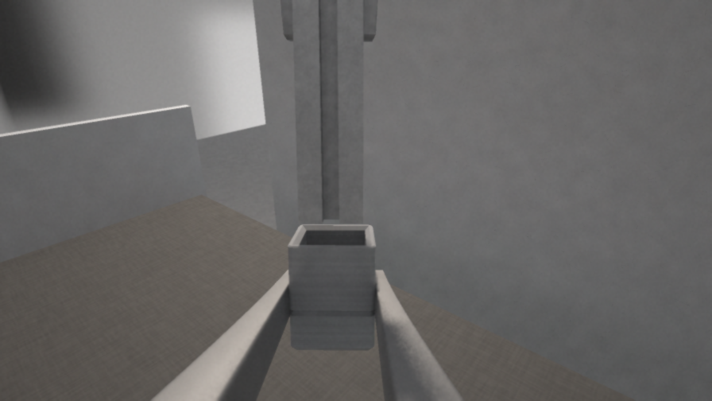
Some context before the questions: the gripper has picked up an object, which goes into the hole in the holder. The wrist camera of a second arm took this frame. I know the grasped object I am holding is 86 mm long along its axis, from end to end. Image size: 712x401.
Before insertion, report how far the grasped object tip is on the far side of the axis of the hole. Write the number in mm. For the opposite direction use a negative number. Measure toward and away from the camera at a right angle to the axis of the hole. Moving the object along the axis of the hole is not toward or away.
-1
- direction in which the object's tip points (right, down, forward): [0.00, 0.98, 0.17]
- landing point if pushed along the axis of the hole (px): (332, 235)
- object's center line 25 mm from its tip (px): (331, 140)
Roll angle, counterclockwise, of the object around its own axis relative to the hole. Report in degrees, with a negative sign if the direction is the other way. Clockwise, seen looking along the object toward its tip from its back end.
0
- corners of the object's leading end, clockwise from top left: (306, 210), (362, 210), (363, 223), (298, 223)
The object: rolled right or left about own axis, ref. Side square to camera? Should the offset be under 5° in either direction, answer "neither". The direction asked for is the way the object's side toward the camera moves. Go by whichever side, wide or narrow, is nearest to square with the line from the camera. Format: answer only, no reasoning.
neither
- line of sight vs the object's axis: 77°
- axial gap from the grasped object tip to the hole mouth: 7 mm
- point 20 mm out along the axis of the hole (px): (333, 175)
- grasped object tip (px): (332, 216)
